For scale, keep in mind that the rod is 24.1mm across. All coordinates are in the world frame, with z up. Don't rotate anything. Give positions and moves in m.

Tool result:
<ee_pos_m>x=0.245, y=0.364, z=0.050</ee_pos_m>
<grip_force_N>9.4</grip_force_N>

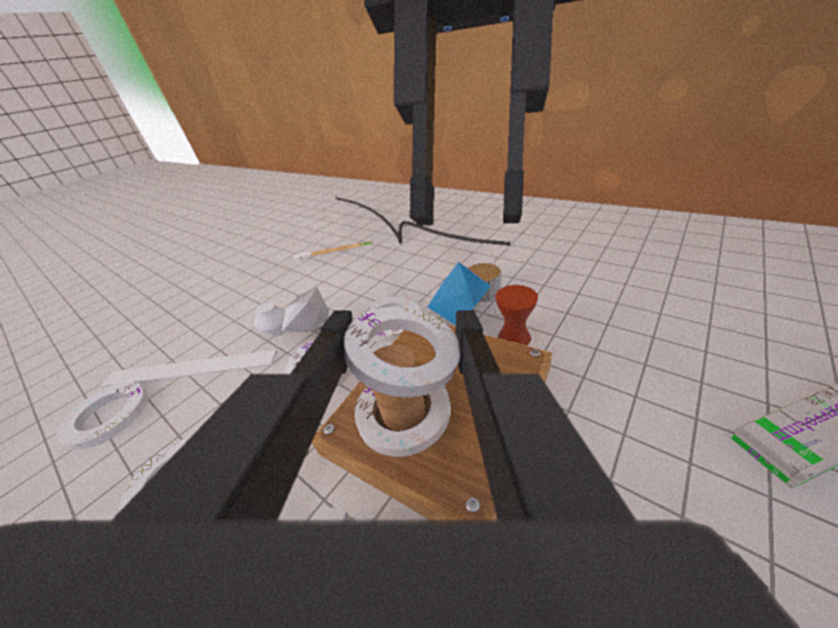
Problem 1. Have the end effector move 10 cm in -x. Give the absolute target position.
x=0.145, y=0.364, z=0.050

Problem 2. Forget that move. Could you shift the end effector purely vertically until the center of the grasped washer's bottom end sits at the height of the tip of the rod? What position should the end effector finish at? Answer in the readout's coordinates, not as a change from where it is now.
x=0.245, y=0.364, z=0.042
